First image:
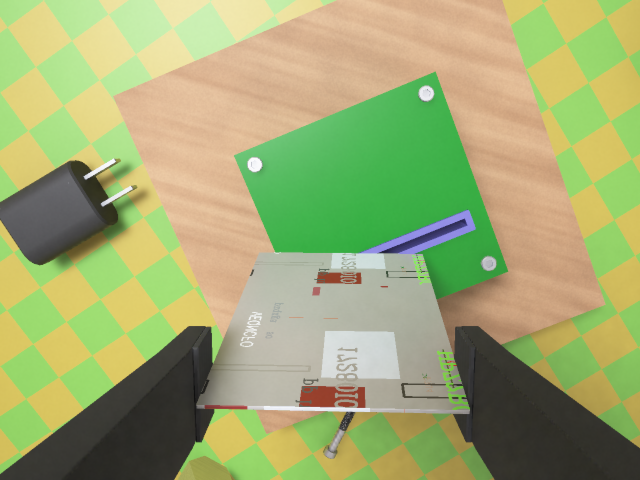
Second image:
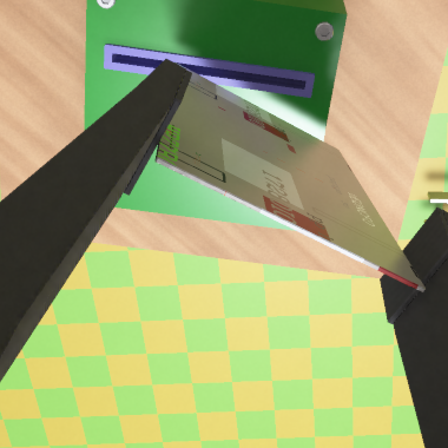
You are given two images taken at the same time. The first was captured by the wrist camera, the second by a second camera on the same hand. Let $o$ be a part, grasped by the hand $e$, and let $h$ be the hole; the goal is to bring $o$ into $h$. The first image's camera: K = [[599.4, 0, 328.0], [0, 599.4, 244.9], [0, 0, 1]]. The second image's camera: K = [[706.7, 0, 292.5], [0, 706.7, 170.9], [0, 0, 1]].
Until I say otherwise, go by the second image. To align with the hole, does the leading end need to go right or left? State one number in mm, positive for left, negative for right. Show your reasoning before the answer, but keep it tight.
Leading end at (258, 108), hole at (209, 71)
Gap along the axis ≈ 5.8 mm
Pushed straight in, it lands at (259, 100)
Its miss has a component of 54.8 px right
Scale that way ≈ 3.46 px/mm
Offset = 54.8 / 3.46 = 15.8 mm
Answer: 15.8
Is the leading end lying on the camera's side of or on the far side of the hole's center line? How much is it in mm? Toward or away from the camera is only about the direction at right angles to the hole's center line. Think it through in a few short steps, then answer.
Leading end at (258, 108), hole at (209, 71)
Gap along the axis ≈ 5.8 mm
Pushed straight in, it lands at (259, 100)
Its miss has a component of 17.8 px away from the camera
Scale that way ≈ 3.23 px/mm
Offset = 17.8 / 3.23 = 5.5 mm
Answer: 5.5 mm to the far side
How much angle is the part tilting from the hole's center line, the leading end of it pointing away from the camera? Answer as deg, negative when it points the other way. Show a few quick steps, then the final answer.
Leading end at (258, 108)
50 mm back along its center line: (276, 163)
If it were straight, that would be at (248, 192)
The difference has a component of 32.2 px towards the camera
At about 4.01 px/mm, that's 32.2 / 4.01 = 8.0 mm
Its rear end leans asin(8.0 / 50) = 9° that way, so its leading end points away from the camera
Answer: 9
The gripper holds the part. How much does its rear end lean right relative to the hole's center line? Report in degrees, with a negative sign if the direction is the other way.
5
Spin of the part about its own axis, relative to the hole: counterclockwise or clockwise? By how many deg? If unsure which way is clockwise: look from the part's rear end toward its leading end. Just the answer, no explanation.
22 degrees clockwise
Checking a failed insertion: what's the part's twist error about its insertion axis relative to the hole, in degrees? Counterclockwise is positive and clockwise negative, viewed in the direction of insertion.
-22°
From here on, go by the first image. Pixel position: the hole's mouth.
(389, 252)
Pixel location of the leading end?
(340, 254)
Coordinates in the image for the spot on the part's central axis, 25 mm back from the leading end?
(338, 284)
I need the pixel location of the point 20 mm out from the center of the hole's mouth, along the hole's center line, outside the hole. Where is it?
(395, 264)
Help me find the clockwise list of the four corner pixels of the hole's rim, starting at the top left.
(312, 279), (464, 218), (467, 225), (315, 286)
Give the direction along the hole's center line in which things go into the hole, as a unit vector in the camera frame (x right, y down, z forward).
[0.00, -0.17, 0.99]
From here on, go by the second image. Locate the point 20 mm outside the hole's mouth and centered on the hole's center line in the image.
(201, 96)
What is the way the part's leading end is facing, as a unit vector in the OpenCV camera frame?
[-0.13, -0.33, 0.94]
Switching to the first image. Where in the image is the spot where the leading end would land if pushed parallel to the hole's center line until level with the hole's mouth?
(340, 251)
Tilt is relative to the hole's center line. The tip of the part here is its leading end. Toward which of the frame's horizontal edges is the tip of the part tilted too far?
Toward the top edge
